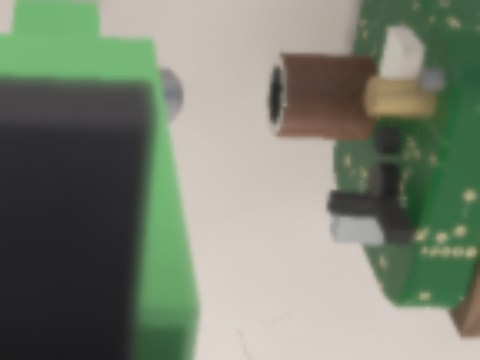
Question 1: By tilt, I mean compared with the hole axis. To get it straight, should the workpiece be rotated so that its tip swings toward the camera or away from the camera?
Toward the camera
